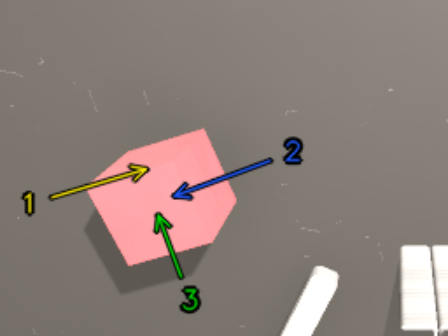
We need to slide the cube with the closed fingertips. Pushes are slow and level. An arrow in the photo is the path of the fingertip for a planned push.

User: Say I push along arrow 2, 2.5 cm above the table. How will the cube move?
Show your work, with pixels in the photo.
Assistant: The push goes from (270, 160) to (174, 195).
In the photo, it goes mostly left.
The center of mass is at (167, 194). Projected to the push's height, it's at (164, 198).
The push's line passes through the center of mass.
Pushing left, through the center of mass, slides it with almost no turn.
Answer: It slides along with almost no turn.
